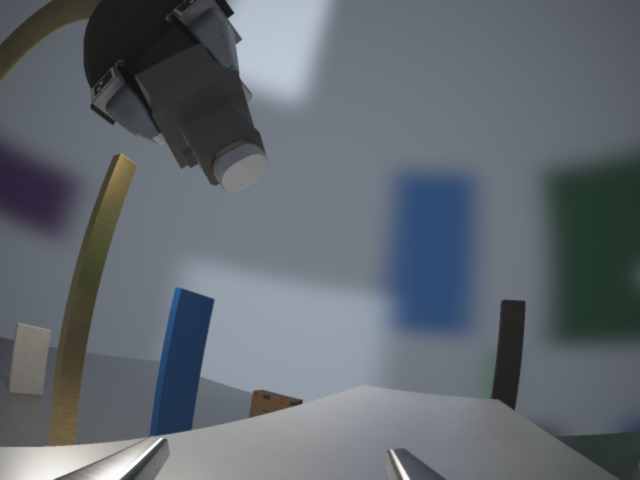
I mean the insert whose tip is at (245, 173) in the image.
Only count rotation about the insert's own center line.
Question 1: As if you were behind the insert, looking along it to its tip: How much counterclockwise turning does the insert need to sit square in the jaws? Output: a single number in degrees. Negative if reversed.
-19
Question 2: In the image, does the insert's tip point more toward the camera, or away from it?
Toward
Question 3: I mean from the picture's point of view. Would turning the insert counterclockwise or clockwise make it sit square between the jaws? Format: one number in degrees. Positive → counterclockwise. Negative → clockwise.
19
